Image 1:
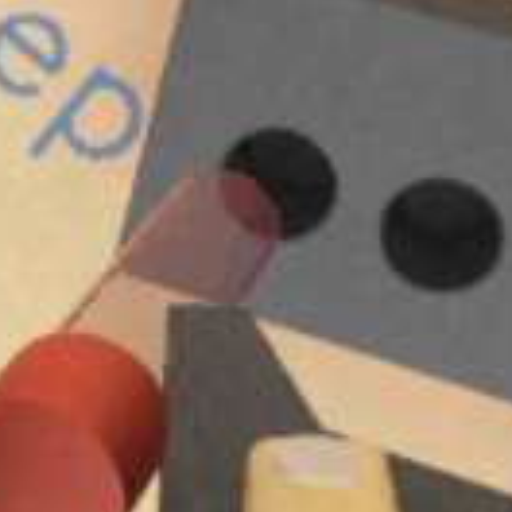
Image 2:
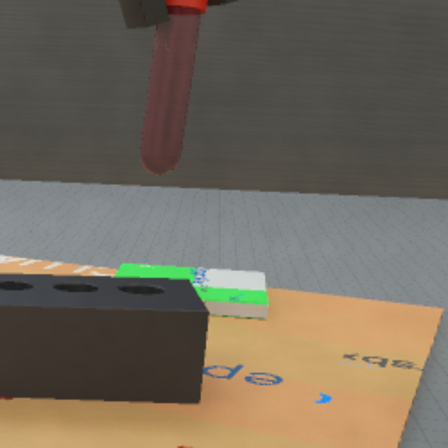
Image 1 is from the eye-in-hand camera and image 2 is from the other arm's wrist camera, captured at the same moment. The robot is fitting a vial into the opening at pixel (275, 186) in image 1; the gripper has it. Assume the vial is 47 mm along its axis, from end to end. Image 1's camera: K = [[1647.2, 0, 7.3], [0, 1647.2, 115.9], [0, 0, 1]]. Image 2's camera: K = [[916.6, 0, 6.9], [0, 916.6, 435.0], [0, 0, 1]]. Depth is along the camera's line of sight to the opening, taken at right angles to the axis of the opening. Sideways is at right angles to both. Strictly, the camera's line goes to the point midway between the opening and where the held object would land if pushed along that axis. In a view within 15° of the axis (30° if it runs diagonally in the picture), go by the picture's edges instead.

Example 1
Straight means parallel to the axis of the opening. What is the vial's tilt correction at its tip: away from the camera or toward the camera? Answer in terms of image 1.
The tip needs 7° away from the camera.
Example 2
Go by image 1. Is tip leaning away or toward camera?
toward
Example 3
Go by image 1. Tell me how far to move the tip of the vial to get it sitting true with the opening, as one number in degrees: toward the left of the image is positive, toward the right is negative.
3°
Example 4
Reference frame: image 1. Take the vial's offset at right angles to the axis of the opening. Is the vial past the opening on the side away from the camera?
No
